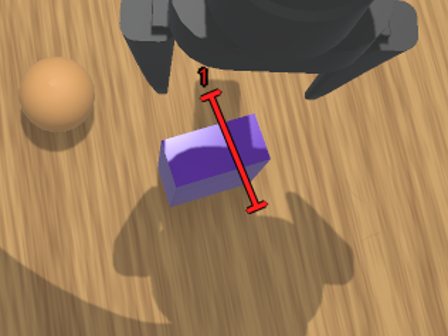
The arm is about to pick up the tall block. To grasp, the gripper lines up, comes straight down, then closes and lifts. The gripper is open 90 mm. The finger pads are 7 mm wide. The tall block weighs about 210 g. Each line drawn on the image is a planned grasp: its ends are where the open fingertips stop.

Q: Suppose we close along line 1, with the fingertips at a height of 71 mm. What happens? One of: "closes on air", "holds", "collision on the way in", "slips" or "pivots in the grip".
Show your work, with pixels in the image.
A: Open fingertips: (210, 95) and (256, 207)
Way in: clear.
The fingers overlap it by 28 mm from their tips.
Width at the pads: 34 mm
Once gripped, the pads press on it head-on.
Weight: about 210 g
Center of mass: (209, 163), 17 mm horizontally from the middle of where it's gripped
The pads can hold that.
Answer: holds
